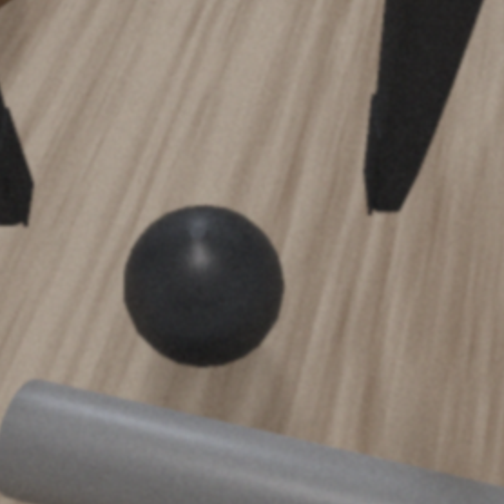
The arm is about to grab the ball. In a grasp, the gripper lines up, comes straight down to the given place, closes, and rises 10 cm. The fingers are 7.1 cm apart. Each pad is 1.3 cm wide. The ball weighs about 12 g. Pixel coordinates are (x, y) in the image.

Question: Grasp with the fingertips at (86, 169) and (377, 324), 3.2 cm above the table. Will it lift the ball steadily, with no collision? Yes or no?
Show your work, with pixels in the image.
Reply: Way in: clear.
The fingers overlap it by 0.2 cm from their tips.
They meet a corner or a slope.
That's too steep for friction to hold.
Answer: No
